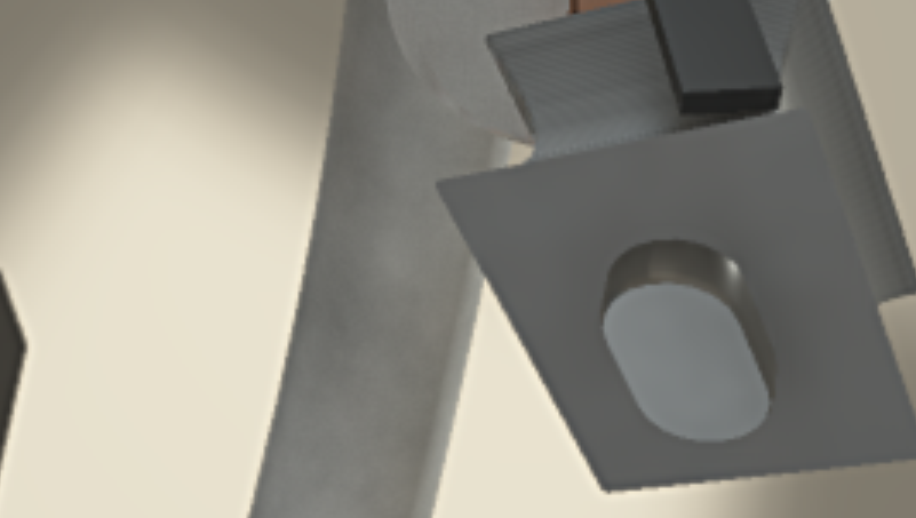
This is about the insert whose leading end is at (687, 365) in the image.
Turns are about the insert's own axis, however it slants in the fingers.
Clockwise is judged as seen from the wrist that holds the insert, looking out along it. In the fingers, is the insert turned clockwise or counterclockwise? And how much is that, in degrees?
23° clockwise
